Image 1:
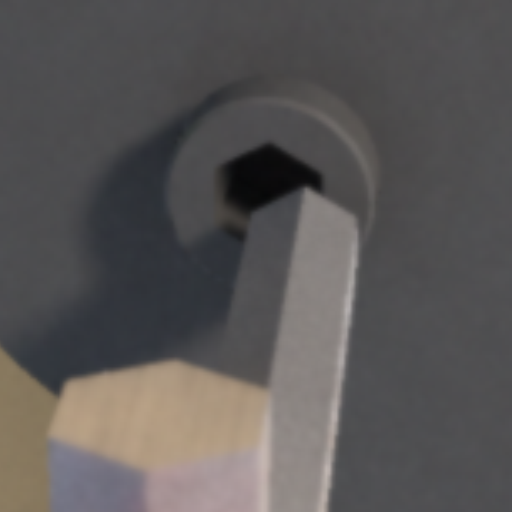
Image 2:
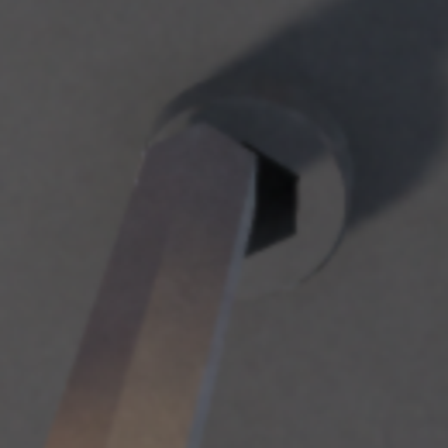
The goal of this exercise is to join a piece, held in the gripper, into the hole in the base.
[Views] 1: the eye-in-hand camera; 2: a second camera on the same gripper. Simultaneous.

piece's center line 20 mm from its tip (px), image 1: [282, 366]
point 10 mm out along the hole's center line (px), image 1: [251, 257]
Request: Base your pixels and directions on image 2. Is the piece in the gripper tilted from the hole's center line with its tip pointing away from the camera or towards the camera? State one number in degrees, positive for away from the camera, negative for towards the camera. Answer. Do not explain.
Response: 0
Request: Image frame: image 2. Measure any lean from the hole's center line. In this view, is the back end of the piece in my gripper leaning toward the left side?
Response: Yes
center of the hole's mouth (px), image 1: [268, 200]
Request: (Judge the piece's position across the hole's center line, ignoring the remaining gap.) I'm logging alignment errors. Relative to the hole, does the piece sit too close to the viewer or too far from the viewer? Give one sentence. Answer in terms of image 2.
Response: It sits too close to the viewer.
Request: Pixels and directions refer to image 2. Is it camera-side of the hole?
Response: Yes.
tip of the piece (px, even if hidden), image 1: [304, 240]
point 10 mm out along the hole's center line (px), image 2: [232, 262]
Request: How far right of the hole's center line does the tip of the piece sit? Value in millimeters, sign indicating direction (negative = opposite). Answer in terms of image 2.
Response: -3.0
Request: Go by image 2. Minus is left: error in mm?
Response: -3.0 mm
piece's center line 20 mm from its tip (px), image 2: [165, 304]
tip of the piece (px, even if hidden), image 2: [202, 177]
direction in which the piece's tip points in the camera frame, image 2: [0.10, -0.50, 0.86]
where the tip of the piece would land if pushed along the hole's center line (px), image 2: [203, 169]
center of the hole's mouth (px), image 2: [241, 201]
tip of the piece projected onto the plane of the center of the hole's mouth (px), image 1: [306, 232]
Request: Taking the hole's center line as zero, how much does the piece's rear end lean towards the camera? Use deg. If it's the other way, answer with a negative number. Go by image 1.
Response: 1
